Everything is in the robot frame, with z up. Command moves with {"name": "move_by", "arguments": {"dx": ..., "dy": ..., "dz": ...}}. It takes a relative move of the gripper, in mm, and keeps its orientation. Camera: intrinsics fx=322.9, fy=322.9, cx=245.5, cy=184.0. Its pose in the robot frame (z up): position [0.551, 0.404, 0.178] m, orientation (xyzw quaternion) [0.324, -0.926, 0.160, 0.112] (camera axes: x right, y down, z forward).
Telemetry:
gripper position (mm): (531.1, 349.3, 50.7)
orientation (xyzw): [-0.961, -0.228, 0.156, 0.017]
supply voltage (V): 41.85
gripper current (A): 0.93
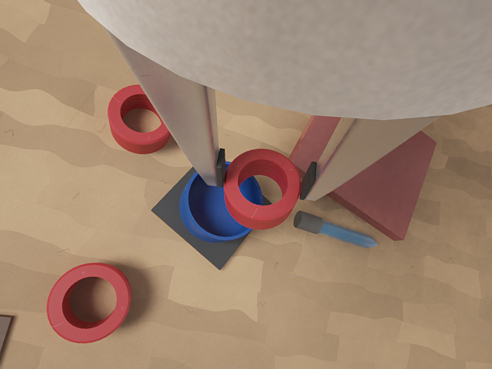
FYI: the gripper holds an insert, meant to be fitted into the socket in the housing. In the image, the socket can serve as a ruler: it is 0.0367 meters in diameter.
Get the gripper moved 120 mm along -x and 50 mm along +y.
{"name": "move_by", "arguments": {"dx": -120.0, "dy": 50.0, "dz": 0.0}}
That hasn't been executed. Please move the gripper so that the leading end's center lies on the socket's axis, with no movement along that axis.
{"name": "move_by", "arguments": {"dx": 10.6, "dy": 8.3, "dz": 0.0}}
